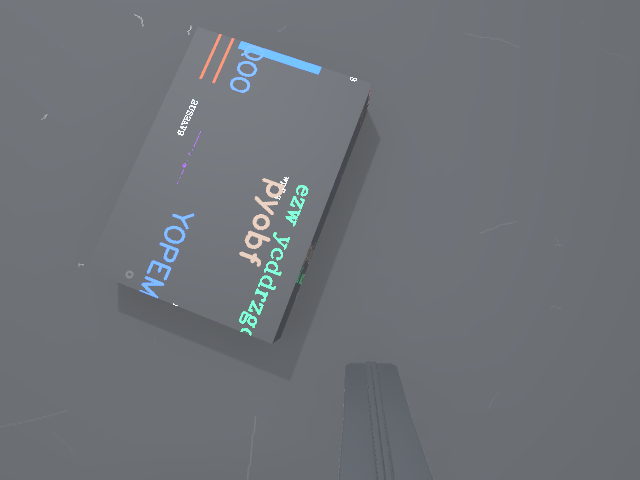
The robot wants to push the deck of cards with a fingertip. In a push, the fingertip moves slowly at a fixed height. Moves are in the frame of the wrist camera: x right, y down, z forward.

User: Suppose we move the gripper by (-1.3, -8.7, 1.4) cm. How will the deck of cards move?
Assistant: It slides, and turns counterclockwise by about 20° (seen from above).

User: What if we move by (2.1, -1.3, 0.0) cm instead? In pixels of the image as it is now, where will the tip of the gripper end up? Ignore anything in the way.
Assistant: (446, 324)

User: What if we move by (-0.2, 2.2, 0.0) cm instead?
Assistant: (361, 450)
